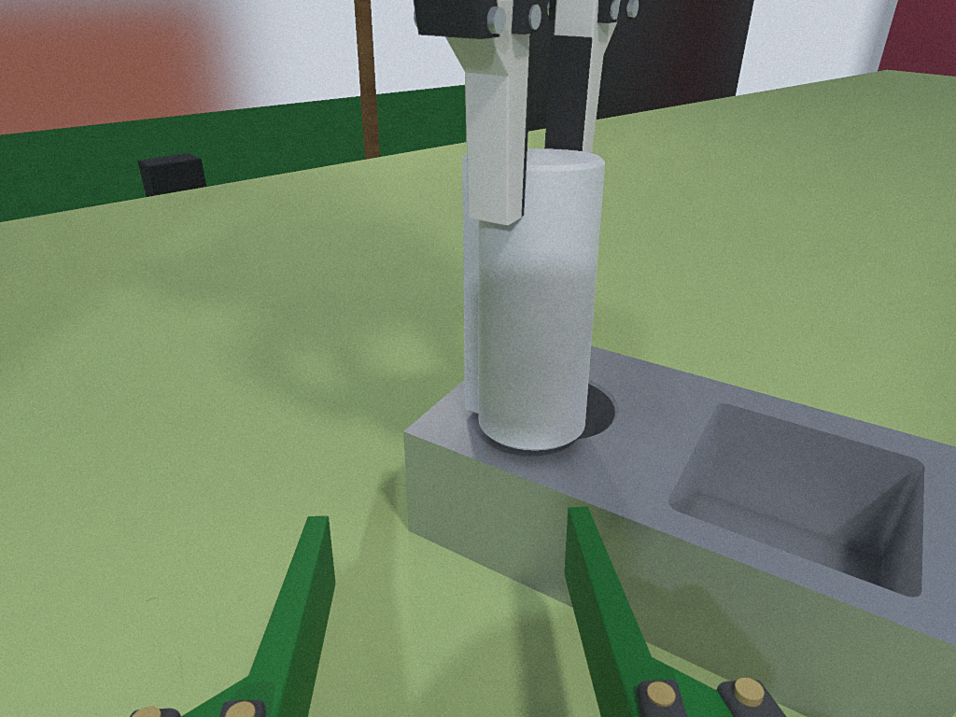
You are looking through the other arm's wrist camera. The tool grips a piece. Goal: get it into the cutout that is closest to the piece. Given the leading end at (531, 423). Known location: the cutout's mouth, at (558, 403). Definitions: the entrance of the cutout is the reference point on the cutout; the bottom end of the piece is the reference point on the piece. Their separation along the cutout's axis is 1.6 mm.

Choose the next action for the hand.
Tilt the piece's rear end 5° nearer to the camera, pivoting on its leading end. Shift the piece 8 mm to the right and 15 mm further from the camera. Then slide it straight in.
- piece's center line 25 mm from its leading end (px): (534, 349)
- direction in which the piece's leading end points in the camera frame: [0.00, 0.91, 0.42]
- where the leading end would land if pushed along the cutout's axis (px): (531, 428)
